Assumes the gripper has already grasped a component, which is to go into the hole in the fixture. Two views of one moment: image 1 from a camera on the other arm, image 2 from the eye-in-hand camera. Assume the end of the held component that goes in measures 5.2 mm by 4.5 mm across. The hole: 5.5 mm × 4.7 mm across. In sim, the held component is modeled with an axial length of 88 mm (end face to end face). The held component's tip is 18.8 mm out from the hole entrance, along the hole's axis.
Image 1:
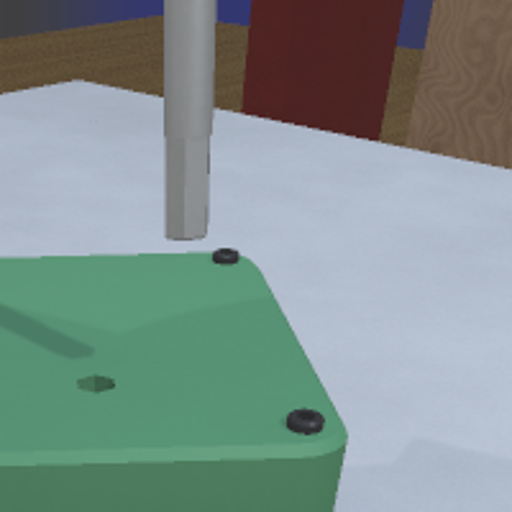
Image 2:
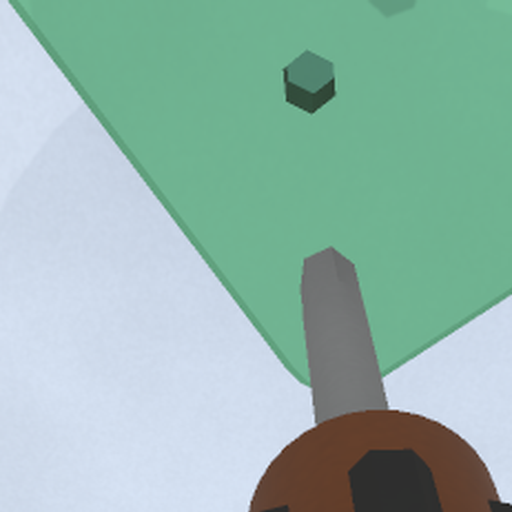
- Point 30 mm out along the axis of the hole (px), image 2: (298, 201)
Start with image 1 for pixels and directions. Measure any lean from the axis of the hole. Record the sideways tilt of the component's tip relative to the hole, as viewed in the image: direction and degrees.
Right, 3°
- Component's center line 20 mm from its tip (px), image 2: (341, 356)
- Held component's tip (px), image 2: (326, 275)
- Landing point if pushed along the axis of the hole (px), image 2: (330, 198)
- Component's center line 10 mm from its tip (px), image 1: (187, 135)
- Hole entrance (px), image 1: (95, 383)
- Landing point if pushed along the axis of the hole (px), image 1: (175, 396)
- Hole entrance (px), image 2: (309, 82)
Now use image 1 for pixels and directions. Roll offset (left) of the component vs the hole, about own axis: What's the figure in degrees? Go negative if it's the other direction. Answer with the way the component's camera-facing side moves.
13
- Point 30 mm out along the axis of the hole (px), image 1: (99, 116)
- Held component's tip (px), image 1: (186, 237)
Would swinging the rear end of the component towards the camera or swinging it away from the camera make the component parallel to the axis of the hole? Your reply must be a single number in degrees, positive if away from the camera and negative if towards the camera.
-6
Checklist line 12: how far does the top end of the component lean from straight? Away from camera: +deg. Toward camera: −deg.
6°
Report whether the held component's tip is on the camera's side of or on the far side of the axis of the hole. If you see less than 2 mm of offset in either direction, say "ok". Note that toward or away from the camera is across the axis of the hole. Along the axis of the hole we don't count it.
Camera's side
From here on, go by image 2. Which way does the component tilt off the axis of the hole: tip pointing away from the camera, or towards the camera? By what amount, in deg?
6 deg away
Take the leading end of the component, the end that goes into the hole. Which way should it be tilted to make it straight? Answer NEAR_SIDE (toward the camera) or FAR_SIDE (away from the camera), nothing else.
NEAR_SIDE
